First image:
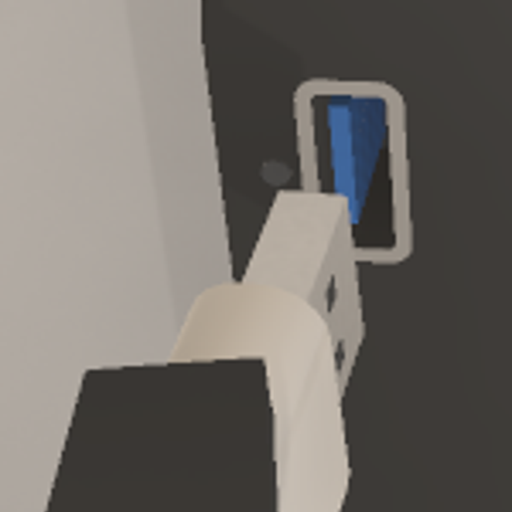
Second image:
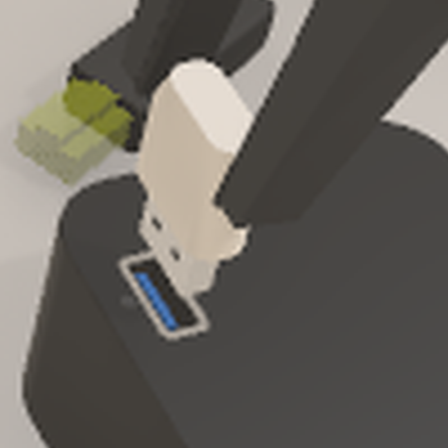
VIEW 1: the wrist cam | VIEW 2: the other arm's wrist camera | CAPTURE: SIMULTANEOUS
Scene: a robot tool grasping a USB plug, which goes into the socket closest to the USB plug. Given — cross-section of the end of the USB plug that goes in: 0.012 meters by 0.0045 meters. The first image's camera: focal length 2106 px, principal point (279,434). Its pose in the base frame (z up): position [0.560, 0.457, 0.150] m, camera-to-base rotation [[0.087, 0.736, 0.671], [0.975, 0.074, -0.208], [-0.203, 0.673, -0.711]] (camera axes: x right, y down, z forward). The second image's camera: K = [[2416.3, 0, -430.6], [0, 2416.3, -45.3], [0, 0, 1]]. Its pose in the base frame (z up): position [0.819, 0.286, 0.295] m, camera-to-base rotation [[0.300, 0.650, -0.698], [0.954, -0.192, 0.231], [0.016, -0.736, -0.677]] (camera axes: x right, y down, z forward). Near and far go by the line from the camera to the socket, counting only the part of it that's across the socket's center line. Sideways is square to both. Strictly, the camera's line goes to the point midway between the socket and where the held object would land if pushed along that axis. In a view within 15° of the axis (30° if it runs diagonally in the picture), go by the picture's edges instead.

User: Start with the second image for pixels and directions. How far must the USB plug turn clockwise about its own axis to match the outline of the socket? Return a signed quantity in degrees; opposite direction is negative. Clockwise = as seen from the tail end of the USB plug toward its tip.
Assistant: 1

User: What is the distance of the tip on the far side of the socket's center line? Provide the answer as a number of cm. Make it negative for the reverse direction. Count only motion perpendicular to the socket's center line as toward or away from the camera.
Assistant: -0.11

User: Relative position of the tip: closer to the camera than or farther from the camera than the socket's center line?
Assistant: closer

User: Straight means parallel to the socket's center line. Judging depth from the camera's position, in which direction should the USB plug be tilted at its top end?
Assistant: Away from the camera's position
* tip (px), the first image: (322,262)
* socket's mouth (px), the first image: (354,174)
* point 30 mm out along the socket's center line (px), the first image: (260,482)
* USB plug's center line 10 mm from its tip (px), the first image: (282,370)
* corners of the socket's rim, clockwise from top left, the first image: (310,93), (386,96), (396,250), (324,246)
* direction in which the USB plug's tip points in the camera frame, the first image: [0.26, -0.71, 0.65]
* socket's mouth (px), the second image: (163,294)
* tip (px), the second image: (174,259)
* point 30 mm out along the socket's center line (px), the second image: (205,145)
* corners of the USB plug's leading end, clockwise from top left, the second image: (138,229), (168,220), (211,289), (180,299)
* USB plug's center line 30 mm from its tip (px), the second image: (212,119)
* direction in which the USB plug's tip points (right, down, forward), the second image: [0.02, 0.68, 0.73]
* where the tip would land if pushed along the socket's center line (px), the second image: (162,300)
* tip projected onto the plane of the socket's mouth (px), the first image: (346,184)
